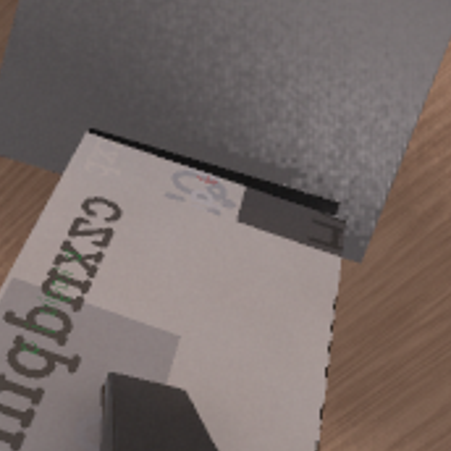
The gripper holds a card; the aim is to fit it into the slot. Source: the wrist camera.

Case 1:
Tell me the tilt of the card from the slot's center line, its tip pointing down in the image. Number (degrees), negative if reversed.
-19
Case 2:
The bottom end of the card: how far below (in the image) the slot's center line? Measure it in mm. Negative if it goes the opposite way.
-2
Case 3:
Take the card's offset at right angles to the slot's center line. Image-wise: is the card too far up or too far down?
Too far up
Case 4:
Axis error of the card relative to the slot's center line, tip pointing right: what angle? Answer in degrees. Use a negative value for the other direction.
+14
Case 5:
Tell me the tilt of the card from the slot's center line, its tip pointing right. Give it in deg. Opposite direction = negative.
+14
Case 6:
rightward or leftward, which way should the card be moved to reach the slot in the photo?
rightward
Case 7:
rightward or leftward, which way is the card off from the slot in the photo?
leftward
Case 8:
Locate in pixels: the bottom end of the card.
x=214, y=177
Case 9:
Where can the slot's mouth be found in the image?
x=214, y=172
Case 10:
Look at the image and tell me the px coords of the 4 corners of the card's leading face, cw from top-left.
x=92, y=133, x=339, y=218, x=337, y=221, x=91, y=137
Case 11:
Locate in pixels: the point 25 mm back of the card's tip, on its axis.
x=192, y=246
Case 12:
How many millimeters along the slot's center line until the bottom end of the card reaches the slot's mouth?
Unclear when looking along the axis: about 6 to 29 mm. A look from the side would settle it.
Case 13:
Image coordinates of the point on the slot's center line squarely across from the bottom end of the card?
x=222, y=188
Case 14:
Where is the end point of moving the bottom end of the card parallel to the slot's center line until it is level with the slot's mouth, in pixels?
x=206, y=162
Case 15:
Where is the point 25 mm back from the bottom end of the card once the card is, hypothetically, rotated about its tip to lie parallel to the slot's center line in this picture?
x=228, y=205
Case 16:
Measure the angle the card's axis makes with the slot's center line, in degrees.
24
